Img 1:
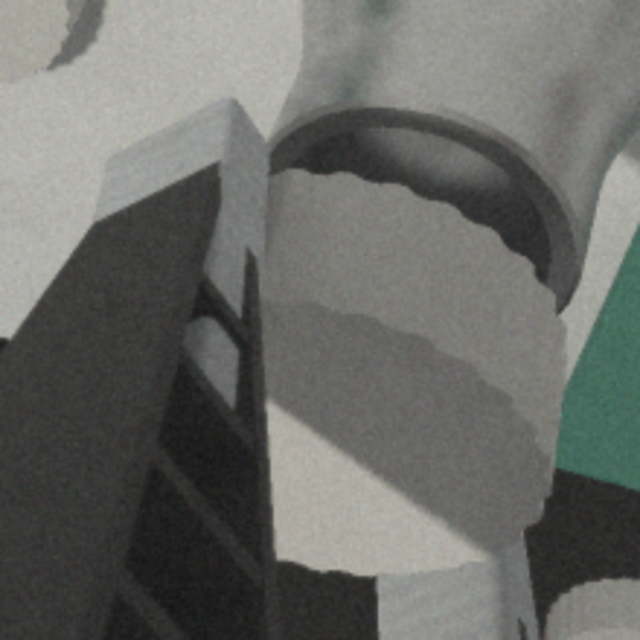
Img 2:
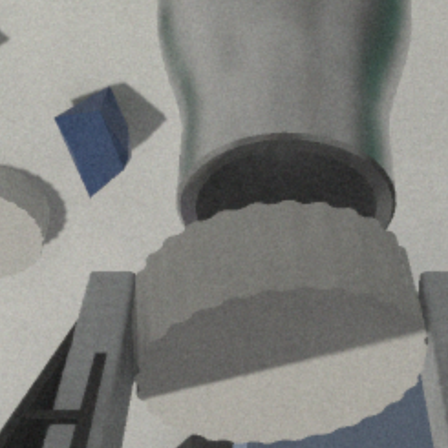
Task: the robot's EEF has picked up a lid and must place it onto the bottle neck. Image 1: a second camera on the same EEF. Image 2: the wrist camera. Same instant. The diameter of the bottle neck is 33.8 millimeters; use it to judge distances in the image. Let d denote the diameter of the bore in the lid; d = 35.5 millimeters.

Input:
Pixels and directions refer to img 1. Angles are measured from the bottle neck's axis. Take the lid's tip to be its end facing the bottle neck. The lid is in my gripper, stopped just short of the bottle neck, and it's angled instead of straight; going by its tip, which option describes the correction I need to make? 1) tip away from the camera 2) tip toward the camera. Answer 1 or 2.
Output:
1
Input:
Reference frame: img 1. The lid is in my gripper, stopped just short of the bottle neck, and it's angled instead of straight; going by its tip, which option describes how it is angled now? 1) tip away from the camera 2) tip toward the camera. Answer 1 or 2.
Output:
2
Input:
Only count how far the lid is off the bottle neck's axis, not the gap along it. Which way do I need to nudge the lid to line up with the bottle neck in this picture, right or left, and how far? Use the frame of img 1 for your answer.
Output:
Right, 3 mm
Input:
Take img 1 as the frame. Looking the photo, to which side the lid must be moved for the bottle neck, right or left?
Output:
Right
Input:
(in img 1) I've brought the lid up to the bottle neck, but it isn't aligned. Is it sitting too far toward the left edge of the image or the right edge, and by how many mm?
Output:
The left edge, 3 mm
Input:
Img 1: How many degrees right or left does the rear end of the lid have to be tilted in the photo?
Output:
5.0° left.
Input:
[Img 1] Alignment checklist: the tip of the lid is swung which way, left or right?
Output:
left
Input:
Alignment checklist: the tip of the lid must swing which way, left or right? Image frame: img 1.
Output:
right
